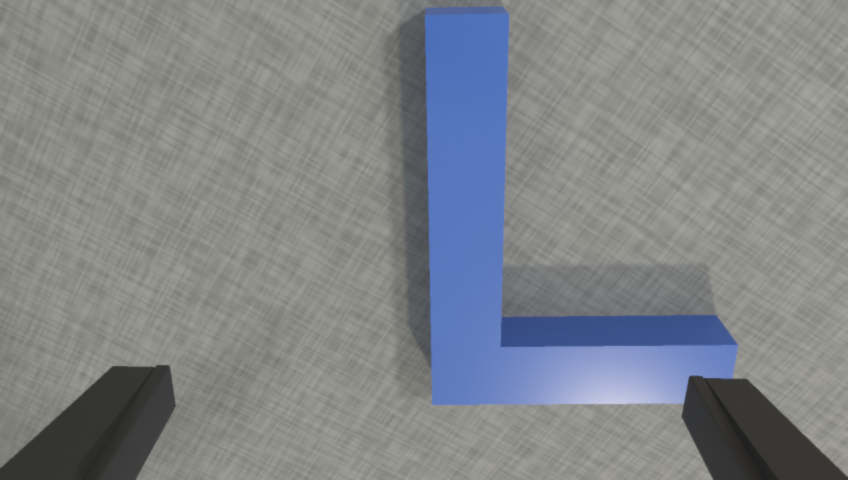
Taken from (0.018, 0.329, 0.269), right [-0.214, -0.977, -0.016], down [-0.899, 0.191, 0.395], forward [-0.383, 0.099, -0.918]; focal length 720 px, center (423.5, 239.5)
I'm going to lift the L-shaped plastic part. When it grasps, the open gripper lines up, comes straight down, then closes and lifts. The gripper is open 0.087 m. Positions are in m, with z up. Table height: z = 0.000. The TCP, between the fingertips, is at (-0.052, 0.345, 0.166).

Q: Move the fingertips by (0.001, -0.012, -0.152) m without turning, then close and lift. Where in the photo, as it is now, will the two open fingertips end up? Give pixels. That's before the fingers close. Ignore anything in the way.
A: (345, 133) and (586, 137)

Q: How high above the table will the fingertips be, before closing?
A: 0.014 m

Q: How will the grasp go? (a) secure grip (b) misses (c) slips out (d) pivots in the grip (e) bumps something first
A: a

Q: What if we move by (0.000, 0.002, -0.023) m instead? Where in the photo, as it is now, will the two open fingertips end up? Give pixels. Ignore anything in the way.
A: (202, 320) and (637, 329)

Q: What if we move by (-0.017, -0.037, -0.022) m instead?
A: (412, 361) and (843, 369)
